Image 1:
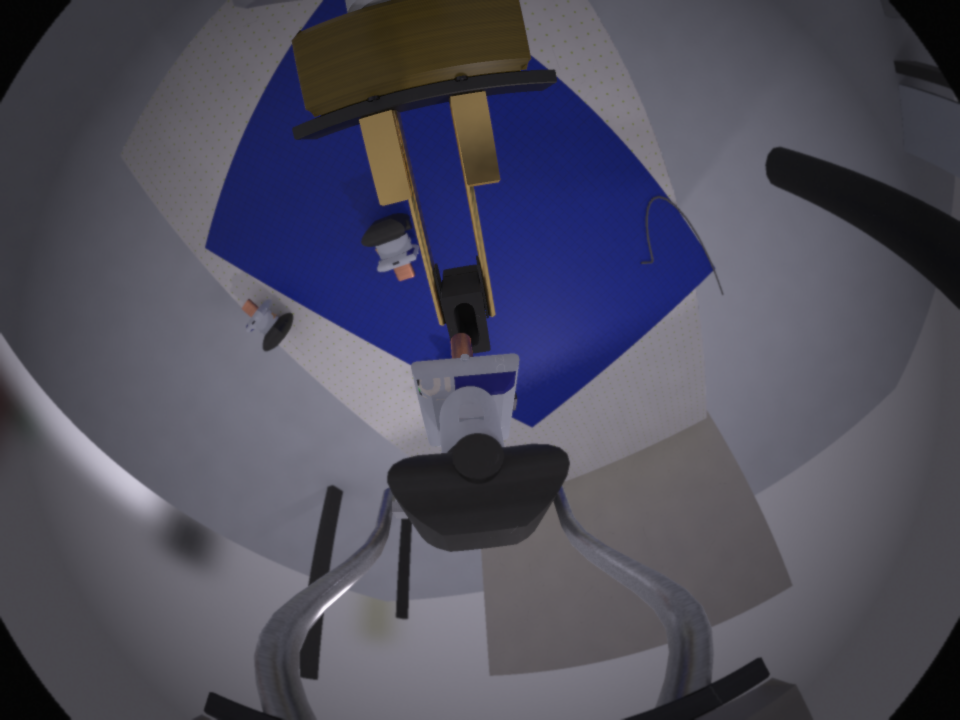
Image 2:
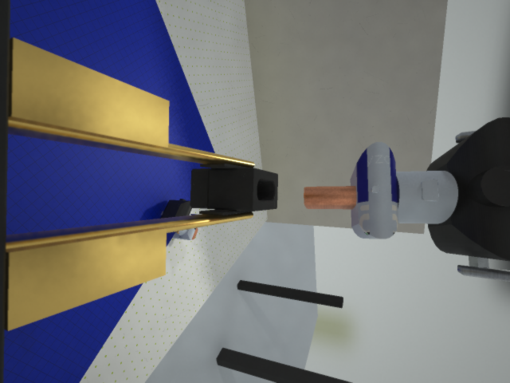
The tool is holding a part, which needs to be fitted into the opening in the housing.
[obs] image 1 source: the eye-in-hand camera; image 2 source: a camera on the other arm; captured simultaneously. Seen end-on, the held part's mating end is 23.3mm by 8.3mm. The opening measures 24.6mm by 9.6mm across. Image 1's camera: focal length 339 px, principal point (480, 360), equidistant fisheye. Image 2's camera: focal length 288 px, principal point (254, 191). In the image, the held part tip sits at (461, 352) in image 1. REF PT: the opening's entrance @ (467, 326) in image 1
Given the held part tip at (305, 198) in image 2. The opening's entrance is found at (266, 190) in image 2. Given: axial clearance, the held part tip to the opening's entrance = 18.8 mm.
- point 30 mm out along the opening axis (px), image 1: (469, 367)
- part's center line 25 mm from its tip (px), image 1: (466, 399)
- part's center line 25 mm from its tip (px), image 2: (363, 198)
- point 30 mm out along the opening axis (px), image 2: (330, 192)
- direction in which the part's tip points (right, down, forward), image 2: [-0.97, 0.01, 0.24]
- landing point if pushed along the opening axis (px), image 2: (266, 197)
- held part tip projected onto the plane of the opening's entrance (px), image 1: (460, 327)
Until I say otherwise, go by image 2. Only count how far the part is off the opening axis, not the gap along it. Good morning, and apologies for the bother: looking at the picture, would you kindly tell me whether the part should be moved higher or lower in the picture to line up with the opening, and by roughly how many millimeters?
Higher, by 3.2 mm
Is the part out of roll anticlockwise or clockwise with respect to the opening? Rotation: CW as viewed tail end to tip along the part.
clockwise
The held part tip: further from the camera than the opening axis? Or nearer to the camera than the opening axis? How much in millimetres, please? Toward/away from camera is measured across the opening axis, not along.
0.3 mm further
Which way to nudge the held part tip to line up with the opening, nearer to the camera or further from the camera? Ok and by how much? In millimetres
0.3 mm nearer
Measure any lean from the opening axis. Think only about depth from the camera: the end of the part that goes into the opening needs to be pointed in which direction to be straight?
Away from the camera
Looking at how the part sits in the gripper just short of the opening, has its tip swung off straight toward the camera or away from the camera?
Its tip has swung 9° toward the camera.
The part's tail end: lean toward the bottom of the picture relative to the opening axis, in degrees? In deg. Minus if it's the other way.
-2
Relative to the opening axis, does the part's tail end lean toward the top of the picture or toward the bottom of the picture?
up
